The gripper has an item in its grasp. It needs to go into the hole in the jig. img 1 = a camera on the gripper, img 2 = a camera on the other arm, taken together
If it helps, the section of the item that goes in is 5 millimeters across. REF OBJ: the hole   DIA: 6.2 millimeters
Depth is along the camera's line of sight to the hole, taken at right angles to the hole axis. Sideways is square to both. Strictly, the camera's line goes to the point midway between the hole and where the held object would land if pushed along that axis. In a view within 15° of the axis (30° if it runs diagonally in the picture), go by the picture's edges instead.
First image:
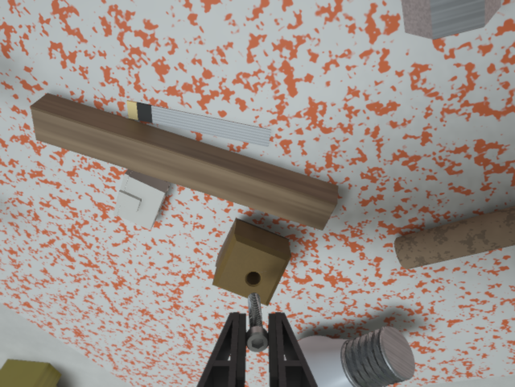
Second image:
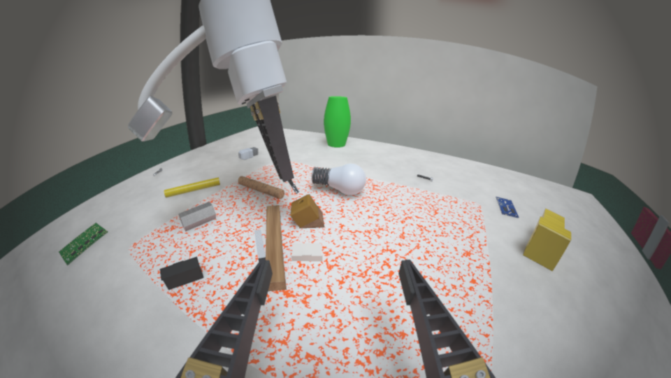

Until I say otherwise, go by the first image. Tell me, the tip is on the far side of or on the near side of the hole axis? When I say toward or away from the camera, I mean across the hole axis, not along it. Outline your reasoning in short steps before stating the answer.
The first image: tip at (253, 297), hole at (253, 278)
The second image: tip at (297, 192), hole at (300, 201)
Let g be the gap along the axis, d the offset away from the first image's camera, and s the offset to the right in the first image
s ≈ 0.3 mm
In the first image it looks 7.4 mm out along the axis: 0.44 g + 0.9 d = 7.4
In the second image it looks 10.2 mm out along the axis: 0.9 g + 0.03 d + 0.43 s = 10.2
Solving: g = 11.1 mm, d = 2.8 mm
=> far side
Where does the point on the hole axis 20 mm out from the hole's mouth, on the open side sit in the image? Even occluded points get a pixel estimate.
(253, 302)
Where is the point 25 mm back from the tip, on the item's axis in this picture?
(256, 335)
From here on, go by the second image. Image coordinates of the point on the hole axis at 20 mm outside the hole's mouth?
(291, 188)
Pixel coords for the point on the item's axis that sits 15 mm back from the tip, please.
(290, 182)
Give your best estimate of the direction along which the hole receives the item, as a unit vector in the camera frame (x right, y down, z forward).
[0.45, 0.76, 0.46]
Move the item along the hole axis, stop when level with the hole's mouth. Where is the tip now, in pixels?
(302, 200)
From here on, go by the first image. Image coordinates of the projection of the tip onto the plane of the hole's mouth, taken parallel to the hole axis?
(254, 284)
